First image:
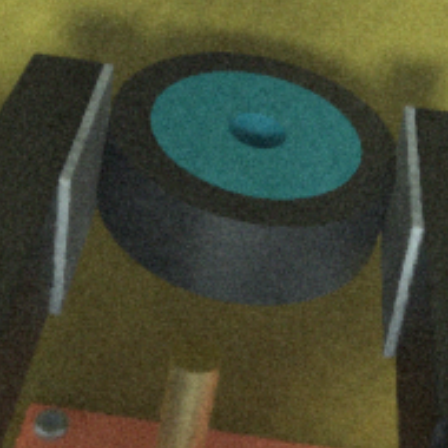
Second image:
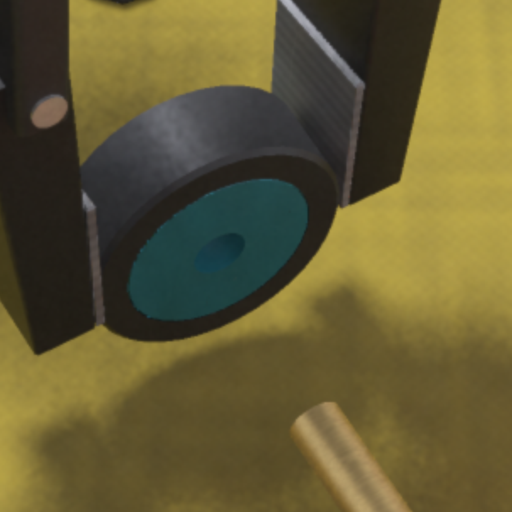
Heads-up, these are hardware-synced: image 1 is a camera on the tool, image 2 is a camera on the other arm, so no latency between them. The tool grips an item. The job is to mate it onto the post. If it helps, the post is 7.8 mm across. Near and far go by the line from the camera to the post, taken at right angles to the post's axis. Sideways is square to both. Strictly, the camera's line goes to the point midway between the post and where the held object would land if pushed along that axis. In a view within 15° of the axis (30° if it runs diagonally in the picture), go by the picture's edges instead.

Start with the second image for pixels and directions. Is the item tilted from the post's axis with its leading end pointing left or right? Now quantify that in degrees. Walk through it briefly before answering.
Leading end at (219, 253)
10 mm back along its center line: (189, 205)
If it were straight, that would be at (187, 206)
The difference has a component of 2.6 px right
At about 6.71 px/mm, that's 2.6 / 6.71 = 0.4 mm
Its tail end leans asin(0.4 / 10) = 2° that way, so its leading end points left
So: 2 degrees left
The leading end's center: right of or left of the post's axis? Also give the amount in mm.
2.4 mm right
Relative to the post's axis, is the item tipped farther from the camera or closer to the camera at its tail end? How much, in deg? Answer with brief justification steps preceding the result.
Leading end at (219, 253)
10 mm back along its center line: (189, 205)
If it were straight, that would be at (187, 206)
The difference has a component of 0.7 px farther from the camera
At about 3.69 px/mm, that's 0.7 / 3.69 = 0.2 mm
Its tail end leans asin(0.2 / 10) = 1° that way, so its leading end points closer to the camera
So: 1 degree farther
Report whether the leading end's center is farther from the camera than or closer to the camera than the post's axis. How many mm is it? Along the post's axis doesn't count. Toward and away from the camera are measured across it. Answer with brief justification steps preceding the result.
The second image: leading end at (219, 253), post at (313, 420)
The first image: leading end at (238, 208), post at (197, 354)
Let g be the gap along the axis, d the offset away from the second image's camera, and s the offset to the right in the second image
s ≈ 2.4 mm
In the second image it looks 27.9 mm out along the axis: 0.91 g - 0.41 d = 27.9
In the first image it looks 20.4 mm out along the axis: 0.71 g + 0.66 d - 0.24 s = 20.4
Solving: g = 30.3 mm, d = -0.8 mm
So: 0.8 mm closer
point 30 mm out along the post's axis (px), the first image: (225, 199)
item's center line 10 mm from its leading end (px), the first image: (252, 151)
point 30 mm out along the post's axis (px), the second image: (208, 266)
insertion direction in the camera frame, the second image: [0.47, 0.74, -0.48]
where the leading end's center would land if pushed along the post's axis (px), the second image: (327, 408)
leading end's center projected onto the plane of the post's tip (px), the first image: (208, 364)
